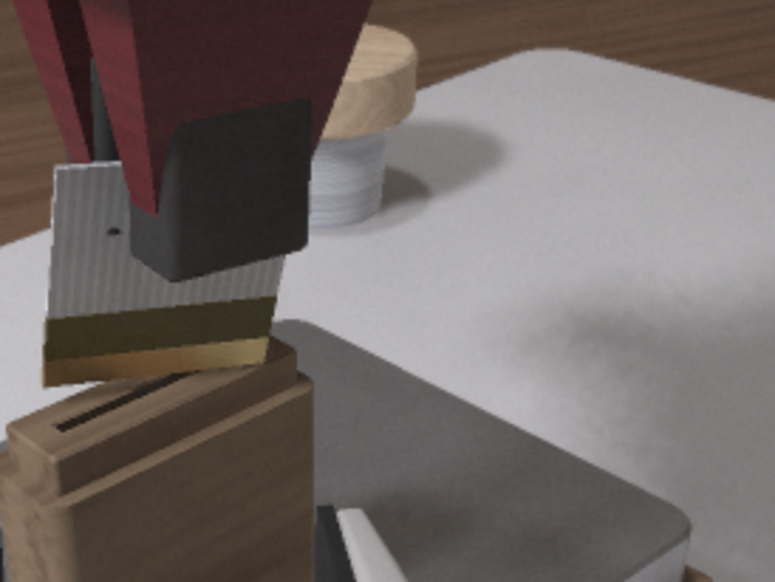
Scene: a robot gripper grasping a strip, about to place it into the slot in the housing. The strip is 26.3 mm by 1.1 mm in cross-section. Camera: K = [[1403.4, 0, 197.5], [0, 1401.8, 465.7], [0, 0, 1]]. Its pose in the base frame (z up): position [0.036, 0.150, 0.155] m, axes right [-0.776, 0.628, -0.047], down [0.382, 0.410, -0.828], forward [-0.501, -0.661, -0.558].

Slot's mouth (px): (155, 384)
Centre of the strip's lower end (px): (154, 372)
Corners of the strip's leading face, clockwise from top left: (41, 381), (260, 356), (263, 362), (43, 388)
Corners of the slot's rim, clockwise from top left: (53, 424), (240, 341), (250, 347), (63, 430)
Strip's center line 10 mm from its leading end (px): (164, 305)
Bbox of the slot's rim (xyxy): [53, 341, 250, 430]
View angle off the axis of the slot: 60 degrees
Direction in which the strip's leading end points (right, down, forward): [-0.13, 0.68, 0.72]
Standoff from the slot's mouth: 1.6 mm
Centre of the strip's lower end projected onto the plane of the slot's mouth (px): (155, 384)
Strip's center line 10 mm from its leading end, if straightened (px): (148, 293)

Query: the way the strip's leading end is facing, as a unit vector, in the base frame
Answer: [0.00, -0.27, -0.96]

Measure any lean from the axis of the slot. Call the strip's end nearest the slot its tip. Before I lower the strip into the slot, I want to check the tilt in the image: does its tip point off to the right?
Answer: No

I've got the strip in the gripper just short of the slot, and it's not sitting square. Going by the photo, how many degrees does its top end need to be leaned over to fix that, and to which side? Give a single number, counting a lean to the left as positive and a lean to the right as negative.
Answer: 9°

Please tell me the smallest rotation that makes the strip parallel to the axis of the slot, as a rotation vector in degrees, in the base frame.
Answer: [16, 0, 0]

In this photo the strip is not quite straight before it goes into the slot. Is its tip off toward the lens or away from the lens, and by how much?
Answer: Away from the lens, 13°

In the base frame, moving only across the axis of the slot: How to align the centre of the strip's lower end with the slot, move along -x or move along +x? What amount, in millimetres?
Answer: 0.0 mm

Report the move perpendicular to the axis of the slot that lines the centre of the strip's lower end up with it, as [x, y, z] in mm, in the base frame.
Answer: [0.0, 0.0, 0.0]

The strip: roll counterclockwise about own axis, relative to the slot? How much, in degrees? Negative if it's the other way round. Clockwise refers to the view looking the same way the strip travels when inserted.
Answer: -21

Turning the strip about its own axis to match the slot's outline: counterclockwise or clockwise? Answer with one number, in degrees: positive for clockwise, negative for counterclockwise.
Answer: -21

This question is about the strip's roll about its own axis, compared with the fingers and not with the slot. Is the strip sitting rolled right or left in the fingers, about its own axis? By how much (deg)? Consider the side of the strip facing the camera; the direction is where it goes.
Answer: Left, 14 degrees

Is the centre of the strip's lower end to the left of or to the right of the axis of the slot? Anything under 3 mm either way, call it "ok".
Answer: ok
